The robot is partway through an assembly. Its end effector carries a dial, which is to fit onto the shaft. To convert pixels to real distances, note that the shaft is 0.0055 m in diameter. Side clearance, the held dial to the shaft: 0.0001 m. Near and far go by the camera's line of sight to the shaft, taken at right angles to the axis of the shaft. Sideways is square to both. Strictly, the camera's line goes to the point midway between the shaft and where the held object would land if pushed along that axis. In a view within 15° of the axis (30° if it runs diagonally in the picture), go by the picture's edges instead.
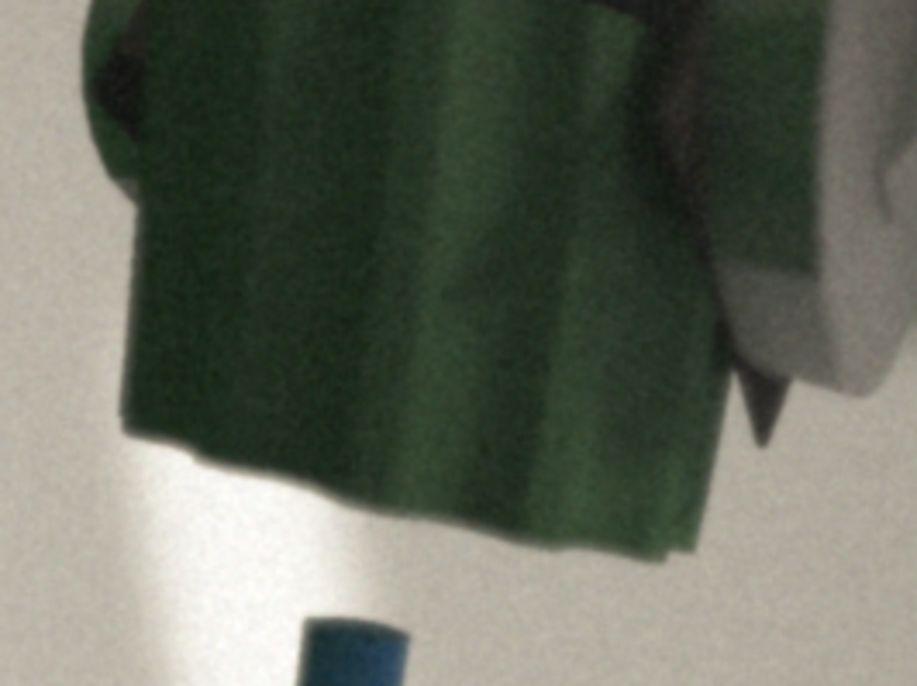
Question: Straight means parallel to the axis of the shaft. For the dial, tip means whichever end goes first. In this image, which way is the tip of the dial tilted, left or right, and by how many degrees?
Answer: Left, 4 degrees

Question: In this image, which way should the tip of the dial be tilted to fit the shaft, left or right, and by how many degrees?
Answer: Right, 4 degrees

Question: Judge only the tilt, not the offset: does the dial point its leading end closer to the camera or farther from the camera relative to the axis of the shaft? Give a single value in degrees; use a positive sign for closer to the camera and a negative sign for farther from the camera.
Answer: -5

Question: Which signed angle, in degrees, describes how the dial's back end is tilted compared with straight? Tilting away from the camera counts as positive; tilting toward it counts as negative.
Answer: -5°

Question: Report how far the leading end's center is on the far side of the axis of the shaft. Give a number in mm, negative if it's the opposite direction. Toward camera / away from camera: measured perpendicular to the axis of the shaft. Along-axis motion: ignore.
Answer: 2.6

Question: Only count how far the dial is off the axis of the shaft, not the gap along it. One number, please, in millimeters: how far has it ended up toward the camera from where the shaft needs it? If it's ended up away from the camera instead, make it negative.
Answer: -2.6 mm
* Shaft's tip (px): x=355, y=627
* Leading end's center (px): x=408, y=467
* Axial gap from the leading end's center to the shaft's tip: 8.0 mm
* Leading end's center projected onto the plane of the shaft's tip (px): x=390, y=623
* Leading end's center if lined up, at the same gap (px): x=373, y=465
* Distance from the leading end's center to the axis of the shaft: 3.1 mm
